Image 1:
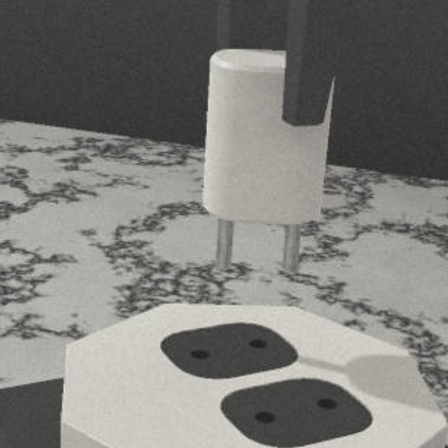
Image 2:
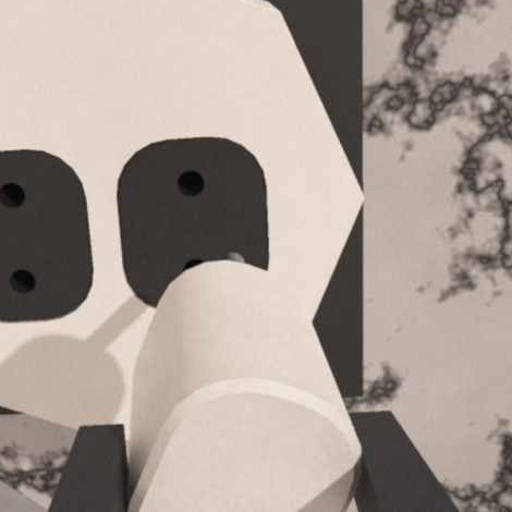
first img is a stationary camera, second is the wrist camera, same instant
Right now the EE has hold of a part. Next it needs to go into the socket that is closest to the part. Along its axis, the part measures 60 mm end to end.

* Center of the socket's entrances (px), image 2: (193, 228)
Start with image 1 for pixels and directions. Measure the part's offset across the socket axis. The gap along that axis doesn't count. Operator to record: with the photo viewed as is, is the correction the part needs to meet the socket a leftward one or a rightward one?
Leftward
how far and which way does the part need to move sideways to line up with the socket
6 mm left
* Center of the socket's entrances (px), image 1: (229, 349)
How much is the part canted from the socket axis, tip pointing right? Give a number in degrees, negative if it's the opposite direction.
1
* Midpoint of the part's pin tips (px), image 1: (256, 269)
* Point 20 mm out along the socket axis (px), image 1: (235, 285)
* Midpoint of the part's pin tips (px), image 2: (212, 308)
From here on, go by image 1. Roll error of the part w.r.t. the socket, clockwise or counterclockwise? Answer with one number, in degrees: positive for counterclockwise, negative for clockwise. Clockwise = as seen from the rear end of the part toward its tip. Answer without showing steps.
-25
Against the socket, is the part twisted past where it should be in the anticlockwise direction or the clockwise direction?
clockwise
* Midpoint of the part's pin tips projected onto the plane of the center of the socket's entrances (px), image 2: (207, 263)
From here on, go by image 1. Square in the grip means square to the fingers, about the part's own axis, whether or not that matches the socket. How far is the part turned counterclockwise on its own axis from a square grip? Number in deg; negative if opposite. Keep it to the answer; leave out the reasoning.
-25
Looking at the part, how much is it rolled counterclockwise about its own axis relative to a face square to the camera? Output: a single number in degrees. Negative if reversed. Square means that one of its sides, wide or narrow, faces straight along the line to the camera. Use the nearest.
7
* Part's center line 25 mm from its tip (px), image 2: (222, 371)
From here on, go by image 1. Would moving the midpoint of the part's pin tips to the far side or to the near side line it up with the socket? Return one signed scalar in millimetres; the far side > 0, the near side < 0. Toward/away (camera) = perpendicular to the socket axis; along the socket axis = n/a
-6
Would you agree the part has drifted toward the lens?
No
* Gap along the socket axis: 23 mm
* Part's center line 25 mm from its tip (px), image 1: (263, 184)
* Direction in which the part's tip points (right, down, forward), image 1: [-0.06, 0.92, 0.39]
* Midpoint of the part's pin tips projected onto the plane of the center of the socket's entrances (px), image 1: (249, 341)
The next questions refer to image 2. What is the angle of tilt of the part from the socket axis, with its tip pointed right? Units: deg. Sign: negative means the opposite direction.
-1
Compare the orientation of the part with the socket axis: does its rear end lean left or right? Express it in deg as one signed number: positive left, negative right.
-1
